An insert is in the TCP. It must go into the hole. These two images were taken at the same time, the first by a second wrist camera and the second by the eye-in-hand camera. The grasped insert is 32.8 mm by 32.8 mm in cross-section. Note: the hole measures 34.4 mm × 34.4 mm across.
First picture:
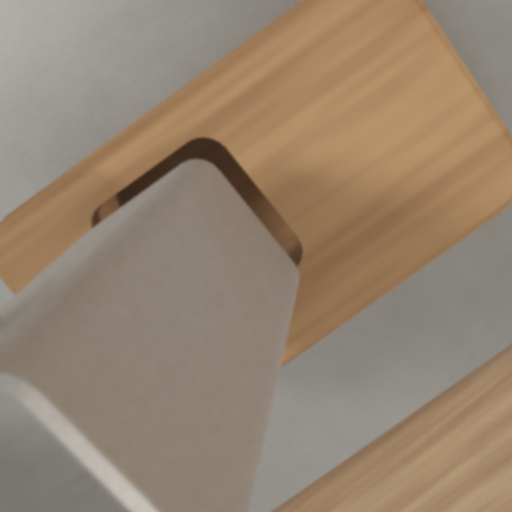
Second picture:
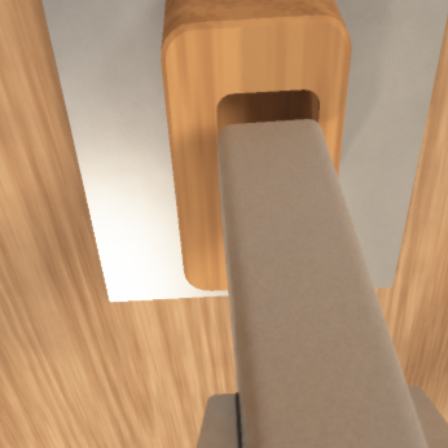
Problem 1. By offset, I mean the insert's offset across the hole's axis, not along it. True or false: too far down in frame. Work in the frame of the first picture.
True
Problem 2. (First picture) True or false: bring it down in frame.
False
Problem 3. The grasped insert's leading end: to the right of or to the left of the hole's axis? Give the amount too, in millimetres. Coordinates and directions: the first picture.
0.6 mm right
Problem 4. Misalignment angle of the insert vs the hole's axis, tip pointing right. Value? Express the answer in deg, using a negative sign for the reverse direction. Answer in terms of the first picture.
1
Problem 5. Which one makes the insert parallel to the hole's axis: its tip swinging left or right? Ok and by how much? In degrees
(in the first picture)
1° left
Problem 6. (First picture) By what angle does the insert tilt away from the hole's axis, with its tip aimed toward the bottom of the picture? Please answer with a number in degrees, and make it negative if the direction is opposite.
1
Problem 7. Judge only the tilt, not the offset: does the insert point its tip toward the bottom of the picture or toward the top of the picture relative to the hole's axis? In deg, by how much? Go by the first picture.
1° down
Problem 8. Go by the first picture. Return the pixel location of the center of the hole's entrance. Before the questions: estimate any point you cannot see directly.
(199, 238)
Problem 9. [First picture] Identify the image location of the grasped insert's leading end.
(193, 262)
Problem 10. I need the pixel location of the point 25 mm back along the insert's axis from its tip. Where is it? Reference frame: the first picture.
(173, 294)
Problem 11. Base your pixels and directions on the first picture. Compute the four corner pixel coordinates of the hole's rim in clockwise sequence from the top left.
(79, 220), (209, 126), (313, 256), (190, 343)
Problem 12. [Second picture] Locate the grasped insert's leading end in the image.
(268, 167)
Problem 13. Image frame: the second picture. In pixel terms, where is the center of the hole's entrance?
(267, 140)
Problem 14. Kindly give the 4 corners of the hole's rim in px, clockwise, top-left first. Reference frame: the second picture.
(215, 94), (321, 88), (314, 181), (220, 186)
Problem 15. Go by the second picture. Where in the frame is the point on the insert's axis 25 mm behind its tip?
(277, 211)
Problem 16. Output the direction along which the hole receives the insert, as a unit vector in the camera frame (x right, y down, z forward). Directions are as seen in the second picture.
[-0.02, -0.73, 0.69]
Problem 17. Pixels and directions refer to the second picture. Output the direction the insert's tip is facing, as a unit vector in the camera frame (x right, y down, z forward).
[-0.04, -0.72, 0.69]
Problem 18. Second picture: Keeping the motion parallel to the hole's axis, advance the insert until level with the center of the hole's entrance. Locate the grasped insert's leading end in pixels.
(264, 140)
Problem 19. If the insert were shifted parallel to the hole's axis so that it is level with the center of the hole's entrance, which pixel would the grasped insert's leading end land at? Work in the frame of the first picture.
(202, 242)
